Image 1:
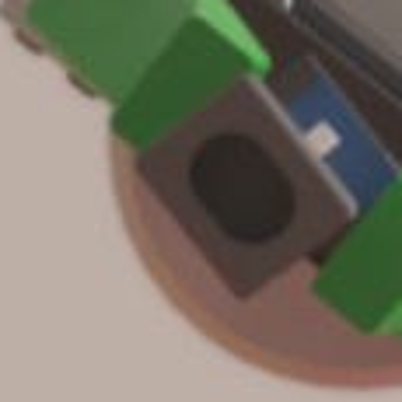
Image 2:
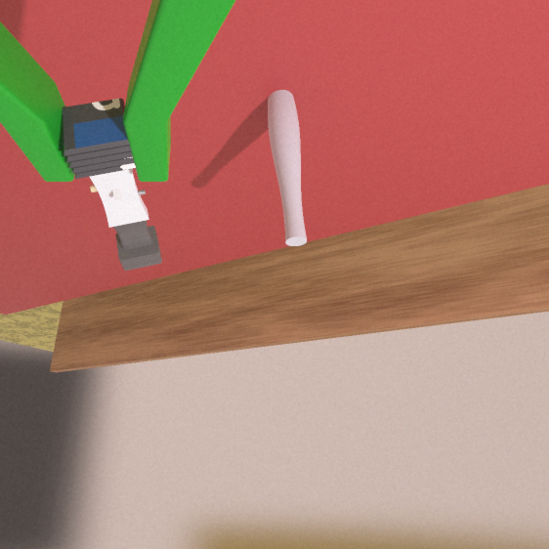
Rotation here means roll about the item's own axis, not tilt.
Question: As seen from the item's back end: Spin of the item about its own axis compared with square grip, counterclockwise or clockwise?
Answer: counterclockwise
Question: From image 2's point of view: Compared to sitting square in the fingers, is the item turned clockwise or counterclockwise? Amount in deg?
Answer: 13° counterclockwise
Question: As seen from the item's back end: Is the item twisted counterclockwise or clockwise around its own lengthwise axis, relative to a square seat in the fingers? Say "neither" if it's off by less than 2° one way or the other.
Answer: counterclockwise
